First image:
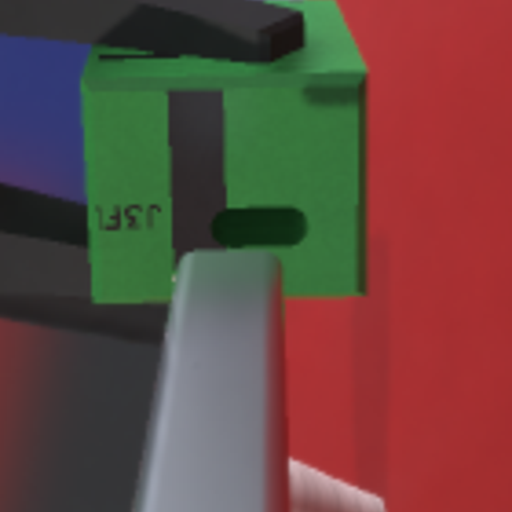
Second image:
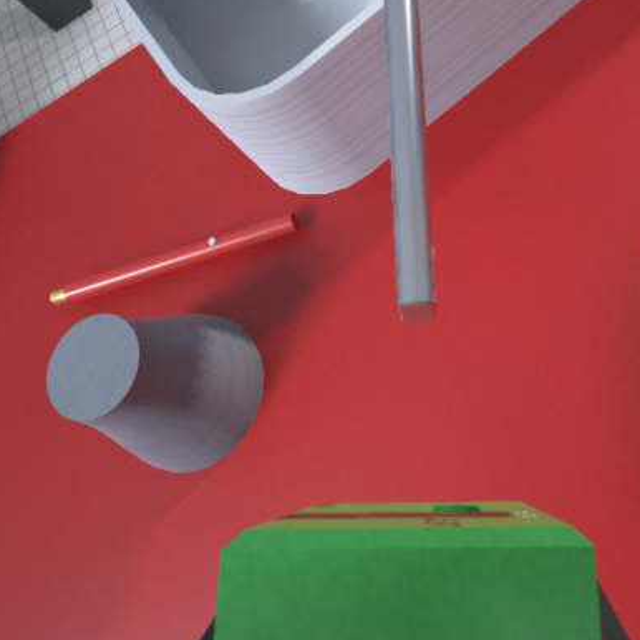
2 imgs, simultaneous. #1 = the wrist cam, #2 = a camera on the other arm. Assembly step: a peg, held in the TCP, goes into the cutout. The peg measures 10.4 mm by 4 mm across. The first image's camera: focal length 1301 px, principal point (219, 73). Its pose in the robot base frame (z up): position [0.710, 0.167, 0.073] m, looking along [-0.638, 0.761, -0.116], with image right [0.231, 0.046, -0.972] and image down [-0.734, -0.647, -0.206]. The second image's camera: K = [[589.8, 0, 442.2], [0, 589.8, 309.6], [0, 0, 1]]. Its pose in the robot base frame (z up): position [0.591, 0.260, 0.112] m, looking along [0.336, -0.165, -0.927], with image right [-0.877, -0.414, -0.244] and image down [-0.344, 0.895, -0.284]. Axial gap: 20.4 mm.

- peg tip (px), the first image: (230, 269)
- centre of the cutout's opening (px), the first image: (259, 227)
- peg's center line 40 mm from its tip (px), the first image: (213, 483)
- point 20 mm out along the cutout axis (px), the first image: (268, 303)
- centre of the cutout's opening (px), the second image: (456, 508)
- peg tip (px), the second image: (417, 313)
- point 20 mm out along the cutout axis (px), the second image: (453, 324)
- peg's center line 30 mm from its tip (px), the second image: (405, 66)
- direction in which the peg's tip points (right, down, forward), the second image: [0.06, 0.98, -0.20]
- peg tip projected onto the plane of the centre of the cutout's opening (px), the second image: (417, 512)
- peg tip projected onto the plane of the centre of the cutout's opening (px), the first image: (226, 195)
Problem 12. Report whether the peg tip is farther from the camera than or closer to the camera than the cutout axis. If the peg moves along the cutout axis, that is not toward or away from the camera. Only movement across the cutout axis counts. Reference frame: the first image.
closer
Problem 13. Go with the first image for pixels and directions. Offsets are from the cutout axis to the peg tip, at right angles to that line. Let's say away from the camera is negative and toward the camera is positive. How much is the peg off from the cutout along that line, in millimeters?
+4.2 mm
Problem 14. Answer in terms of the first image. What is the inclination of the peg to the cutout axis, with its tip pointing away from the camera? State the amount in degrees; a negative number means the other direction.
+3
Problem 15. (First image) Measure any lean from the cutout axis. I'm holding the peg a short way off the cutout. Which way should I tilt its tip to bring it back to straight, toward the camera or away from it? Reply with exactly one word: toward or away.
toward
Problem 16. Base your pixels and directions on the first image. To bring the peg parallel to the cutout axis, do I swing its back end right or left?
right
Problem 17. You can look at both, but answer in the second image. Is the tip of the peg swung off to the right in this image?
Yes.
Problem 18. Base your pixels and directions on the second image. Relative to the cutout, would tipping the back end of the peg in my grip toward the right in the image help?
Yes
